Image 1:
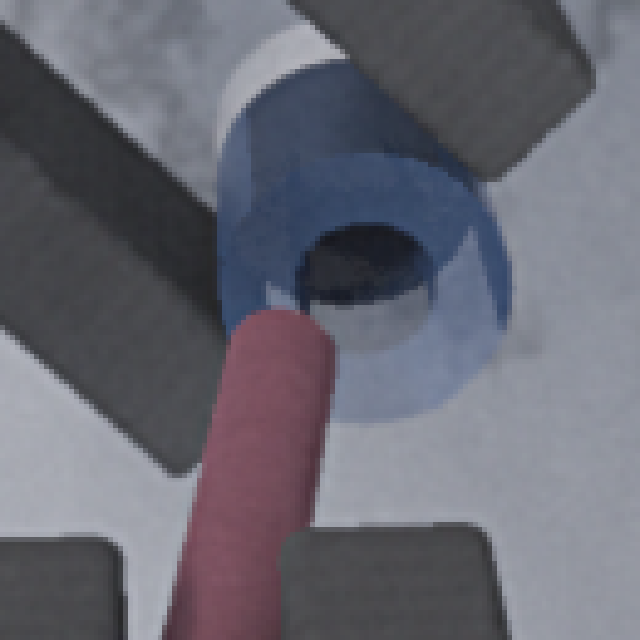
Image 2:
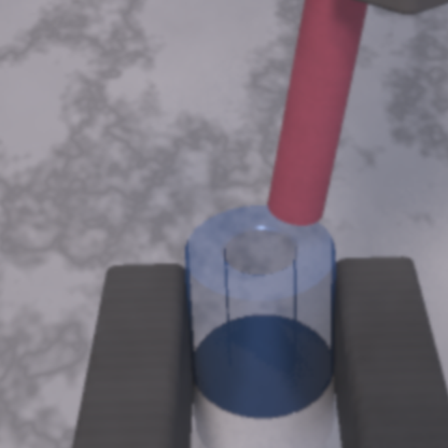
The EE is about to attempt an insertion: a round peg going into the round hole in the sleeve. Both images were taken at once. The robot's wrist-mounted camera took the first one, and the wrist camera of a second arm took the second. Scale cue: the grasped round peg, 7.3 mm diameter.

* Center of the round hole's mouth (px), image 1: (366, 290)
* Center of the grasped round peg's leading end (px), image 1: (283, 357)
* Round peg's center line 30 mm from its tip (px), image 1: (228, 637)
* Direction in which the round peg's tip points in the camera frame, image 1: [0.15, -0.33, 0.93]
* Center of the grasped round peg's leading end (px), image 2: (295, 207)
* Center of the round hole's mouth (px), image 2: (260, 249)
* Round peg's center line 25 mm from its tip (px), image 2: (329, 34)
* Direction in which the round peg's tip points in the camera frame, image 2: [-0.14, 0.90, 0.42]
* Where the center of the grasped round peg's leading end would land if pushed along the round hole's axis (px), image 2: (295, 268)
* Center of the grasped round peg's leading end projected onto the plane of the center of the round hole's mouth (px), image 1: (277, 297)
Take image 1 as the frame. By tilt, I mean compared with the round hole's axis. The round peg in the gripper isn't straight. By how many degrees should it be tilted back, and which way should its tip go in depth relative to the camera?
4°, tip away from the camera
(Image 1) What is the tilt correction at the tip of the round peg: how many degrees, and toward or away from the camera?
4° away from the camera
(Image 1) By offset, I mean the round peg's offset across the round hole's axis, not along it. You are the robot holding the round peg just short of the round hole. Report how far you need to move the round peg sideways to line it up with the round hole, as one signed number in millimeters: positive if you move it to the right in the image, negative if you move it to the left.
+6.2 mm
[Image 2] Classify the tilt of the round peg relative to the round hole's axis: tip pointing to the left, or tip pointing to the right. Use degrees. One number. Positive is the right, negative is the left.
-10
